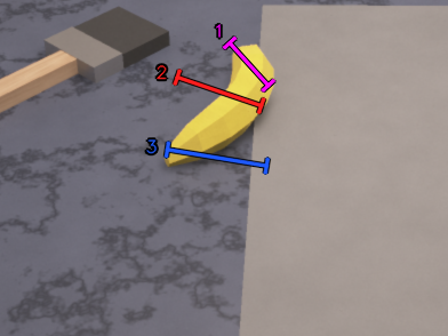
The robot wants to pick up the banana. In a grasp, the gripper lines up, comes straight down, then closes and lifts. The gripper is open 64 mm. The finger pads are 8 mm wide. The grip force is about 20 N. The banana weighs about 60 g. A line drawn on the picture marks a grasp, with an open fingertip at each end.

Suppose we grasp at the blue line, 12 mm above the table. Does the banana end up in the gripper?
No
